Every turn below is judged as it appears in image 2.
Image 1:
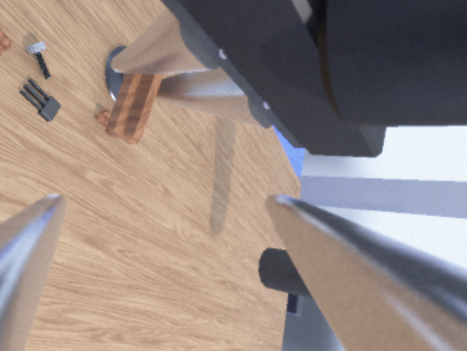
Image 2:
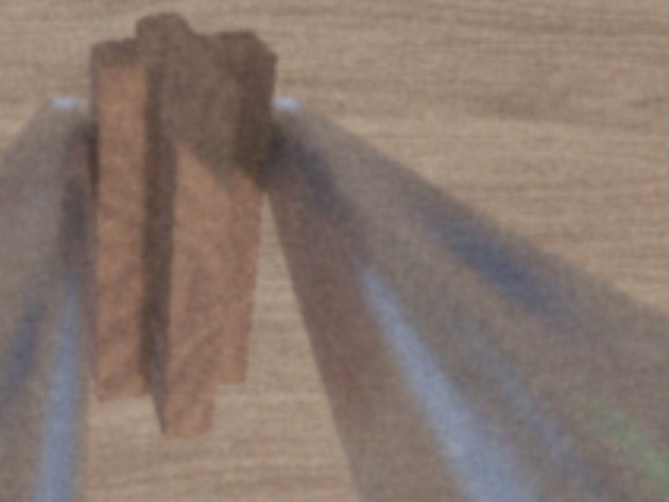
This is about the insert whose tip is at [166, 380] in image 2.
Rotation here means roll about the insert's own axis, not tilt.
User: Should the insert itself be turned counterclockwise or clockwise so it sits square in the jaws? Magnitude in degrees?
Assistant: clockwise, 10°
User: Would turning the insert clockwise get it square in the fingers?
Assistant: yes
